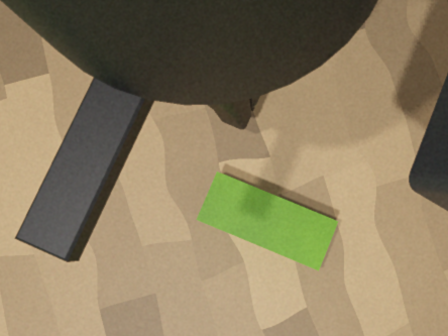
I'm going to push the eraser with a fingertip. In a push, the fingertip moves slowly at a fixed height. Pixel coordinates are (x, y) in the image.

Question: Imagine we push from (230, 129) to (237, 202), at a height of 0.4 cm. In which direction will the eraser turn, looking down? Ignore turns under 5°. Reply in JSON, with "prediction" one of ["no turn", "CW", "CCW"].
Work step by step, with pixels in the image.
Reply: In the image, it goes mostly down.
The center of mass is at (267, 221).
The push's line passes left of the center of mass.
Pushing down, left of the center of mass, turns it counterclockwise.
Answer: {"prediction": "CCW"}
